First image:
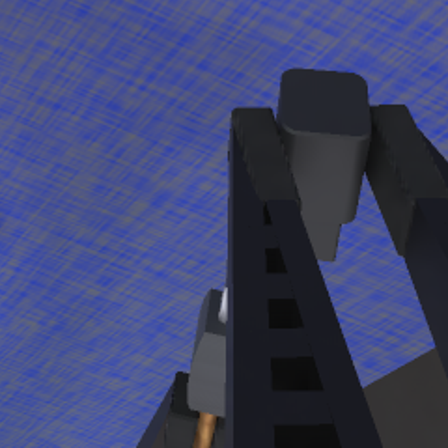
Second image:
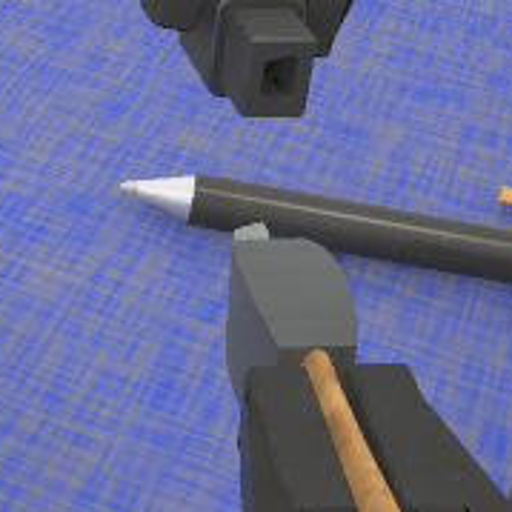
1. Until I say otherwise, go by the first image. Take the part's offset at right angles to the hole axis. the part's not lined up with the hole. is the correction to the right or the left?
to the right
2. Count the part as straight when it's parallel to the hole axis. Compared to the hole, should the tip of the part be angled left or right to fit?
Left.
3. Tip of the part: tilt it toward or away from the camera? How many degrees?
Toward, 3°
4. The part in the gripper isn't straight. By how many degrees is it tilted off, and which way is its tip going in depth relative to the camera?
3°, tip away from the camera
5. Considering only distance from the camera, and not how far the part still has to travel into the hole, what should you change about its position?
Move it closer to the camera
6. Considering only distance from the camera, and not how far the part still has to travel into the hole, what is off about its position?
It is too far from the camera
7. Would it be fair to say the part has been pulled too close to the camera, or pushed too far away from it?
pushed
